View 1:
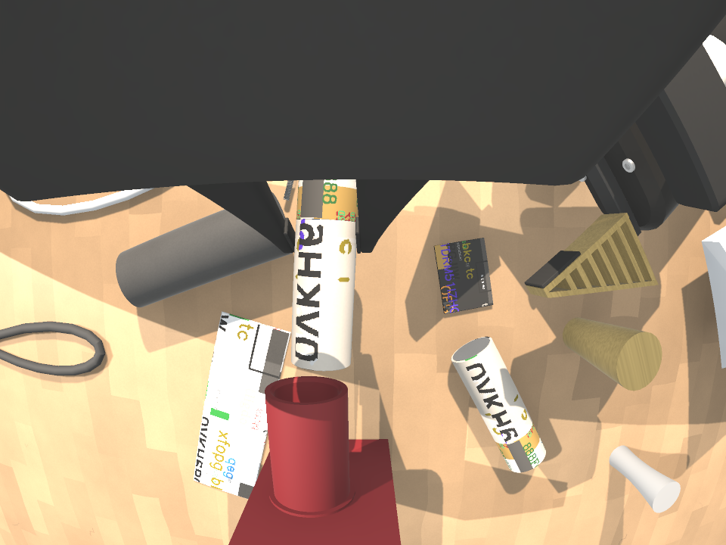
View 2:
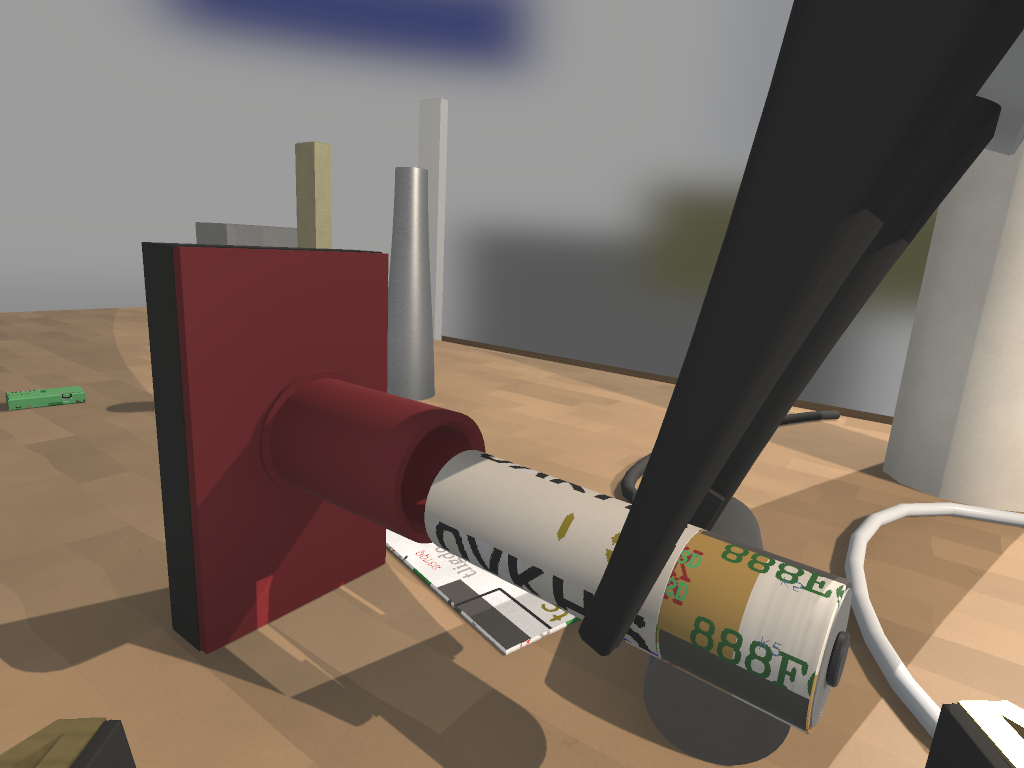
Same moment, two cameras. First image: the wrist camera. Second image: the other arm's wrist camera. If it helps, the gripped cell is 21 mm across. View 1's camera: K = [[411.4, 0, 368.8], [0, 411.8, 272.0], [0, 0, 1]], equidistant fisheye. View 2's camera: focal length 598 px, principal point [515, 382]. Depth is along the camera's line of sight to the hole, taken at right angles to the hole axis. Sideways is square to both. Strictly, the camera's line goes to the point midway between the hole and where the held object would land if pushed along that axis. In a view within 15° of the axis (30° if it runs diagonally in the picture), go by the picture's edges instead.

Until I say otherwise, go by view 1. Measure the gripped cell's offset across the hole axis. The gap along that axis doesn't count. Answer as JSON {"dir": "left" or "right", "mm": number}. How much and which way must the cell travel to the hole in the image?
{"dir": "left", "mm": 5.5}

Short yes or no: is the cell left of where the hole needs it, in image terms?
No

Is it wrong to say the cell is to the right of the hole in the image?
No

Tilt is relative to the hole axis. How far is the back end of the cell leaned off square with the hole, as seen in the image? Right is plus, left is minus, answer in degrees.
3°

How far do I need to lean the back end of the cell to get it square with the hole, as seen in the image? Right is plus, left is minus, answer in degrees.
-3°

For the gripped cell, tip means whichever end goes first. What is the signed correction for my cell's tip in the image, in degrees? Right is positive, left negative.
3°
